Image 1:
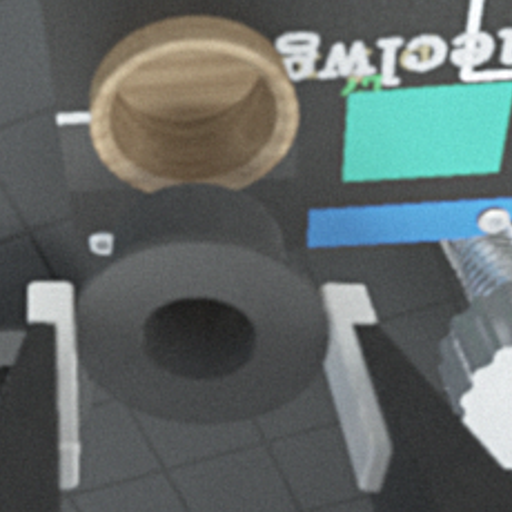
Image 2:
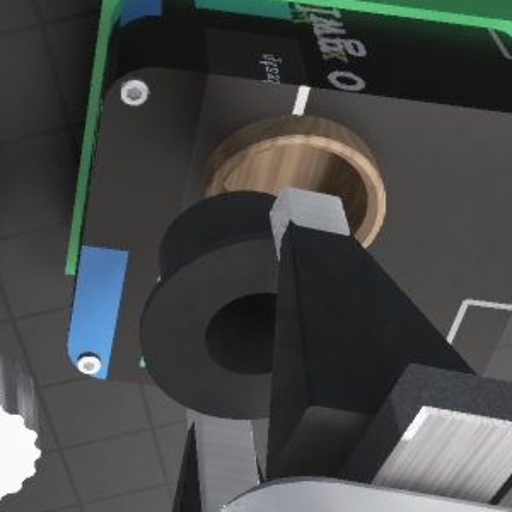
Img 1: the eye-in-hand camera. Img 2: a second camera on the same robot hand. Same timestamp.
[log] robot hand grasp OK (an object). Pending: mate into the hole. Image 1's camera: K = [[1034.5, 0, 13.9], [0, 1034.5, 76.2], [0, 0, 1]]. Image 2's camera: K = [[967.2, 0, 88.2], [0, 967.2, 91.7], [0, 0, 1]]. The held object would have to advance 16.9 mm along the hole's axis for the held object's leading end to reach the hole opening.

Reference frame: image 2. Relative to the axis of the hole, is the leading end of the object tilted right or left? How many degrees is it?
left, 6°

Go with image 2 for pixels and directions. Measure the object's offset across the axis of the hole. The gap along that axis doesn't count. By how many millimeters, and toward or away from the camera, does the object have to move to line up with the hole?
5.3 mm away from the camera.

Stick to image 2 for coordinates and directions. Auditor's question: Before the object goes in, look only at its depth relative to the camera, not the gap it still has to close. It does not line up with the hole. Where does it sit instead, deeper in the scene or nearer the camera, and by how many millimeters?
Nearer the camera, 5.3 mm

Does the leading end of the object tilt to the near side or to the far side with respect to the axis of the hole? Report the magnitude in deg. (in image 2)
far side, 2°
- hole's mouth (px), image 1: (193, 125)
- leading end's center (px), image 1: (196, 249)
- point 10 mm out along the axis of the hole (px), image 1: (198, 164)
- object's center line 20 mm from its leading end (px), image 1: (198, 338)
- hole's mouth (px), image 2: (293, 211)
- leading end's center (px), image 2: (236, 255)
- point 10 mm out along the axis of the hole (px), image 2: (299, 245)
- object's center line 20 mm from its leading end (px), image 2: (258, 334)
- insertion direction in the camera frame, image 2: [0.06, -0.52, 0.85]
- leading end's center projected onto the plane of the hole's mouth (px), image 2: (230, 197)
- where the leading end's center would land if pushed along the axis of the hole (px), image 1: (188, 180)

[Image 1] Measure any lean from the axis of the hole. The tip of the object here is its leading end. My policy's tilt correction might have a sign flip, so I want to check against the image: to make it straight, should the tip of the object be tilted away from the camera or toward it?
The tip should be tilted toward the camera.

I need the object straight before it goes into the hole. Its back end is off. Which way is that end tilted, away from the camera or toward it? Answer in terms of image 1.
Toward the camera.

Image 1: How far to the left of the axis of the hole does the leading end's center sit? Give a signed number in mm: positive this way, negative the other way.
2.0

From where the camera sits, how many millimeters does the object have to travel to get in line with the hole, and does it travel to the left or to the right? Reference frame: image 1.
2.0 mm, to the right
